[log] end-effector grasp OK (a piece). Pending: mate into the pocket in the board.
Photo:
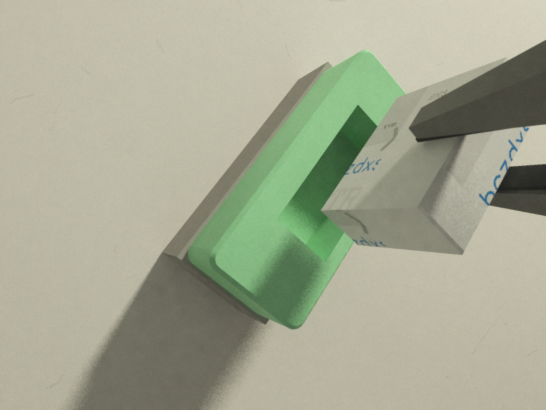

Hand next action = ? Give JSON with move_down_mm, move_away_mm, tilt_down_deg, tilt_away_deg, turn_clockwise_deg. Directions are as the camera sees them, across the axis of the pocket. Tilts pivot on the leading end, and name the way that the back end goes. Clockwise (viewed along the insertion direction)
{"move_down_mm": 2.2, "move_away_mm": 1.7, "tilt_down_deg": 0, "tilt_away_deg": 1, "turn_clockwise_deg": 0}
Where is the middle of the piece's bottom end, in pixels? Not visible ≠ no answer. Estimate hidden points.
(376, 169)
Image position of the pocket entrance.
(342, 180)
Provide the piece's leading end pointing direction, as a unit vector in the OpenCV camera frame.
[-0.43, 0.03, 0.90]
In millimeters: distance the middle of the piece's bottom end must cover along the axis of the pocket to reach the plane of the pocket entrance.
22.4 mm
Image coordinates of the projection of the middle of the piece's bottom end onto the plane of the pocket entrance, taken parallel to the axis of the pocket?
(337, 175)
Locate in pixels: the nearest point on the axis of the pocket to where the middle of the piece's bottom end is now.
(381, 175)
